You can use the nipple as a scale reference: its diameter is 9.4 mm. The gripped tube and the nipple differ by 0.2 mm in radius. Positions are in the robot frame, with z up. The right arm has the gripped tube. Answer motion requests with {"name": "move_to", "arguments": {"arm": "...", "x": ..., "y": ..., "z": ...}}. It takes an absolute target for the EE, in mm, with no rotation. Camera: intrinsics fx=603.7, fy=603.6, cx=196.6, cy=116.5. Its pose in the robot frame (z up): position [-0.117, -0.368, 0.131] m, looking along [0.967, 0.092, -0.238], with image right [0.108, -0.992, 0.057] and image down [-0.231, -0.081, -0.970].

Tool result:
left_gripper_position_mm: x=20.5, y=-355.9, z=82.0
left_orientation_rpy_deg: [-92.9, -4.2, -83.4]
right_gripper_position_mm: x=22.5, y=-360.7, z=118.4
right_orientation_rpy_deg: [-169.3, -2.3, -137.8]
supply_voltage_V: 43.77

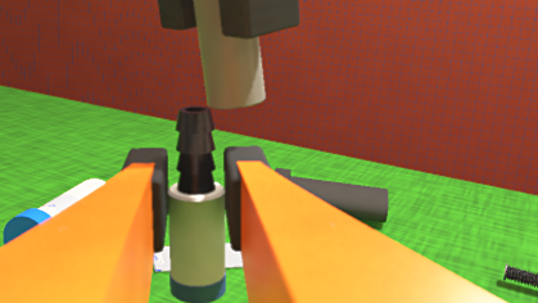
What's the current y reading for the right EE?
-360.7
